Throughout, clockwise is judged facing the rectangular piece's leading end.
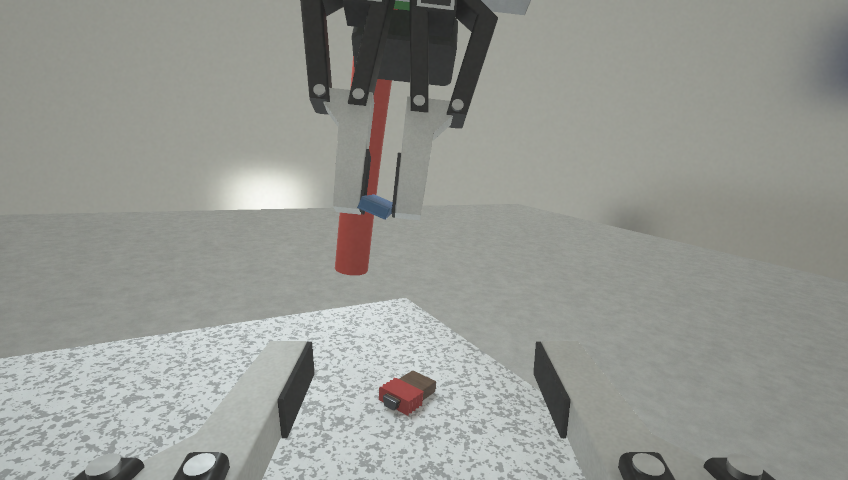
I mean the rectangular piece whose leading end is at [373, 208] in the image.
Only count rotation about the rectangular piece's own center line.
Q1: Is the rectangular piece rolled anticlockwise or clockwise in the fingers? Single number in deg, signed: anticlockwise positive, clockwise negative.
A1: -17.6
